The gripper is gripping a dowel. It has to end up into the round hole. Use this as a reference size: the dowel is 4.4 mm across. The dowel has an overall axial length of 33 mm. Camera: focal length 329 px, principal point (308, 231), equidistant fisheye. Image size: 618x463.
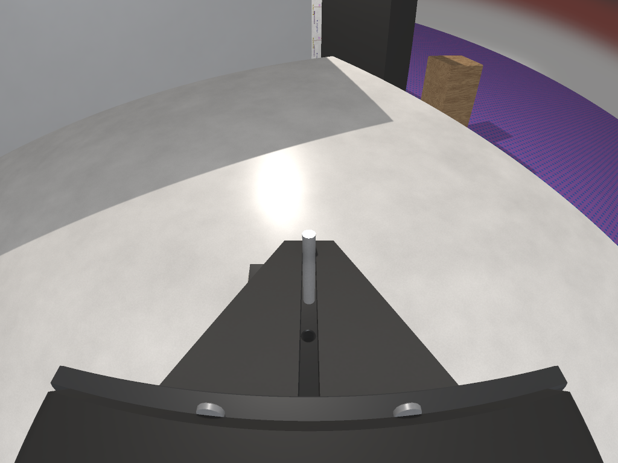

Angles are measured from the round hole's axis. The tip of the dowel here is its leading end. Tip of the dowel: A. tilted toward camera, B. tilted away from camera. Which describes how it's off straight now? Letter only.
A

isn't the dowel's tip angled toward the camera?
yes

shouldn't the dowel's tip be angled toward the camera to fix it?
no

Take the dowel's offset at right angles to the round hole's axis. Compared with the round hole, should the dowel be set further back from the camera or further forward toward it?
Further forward
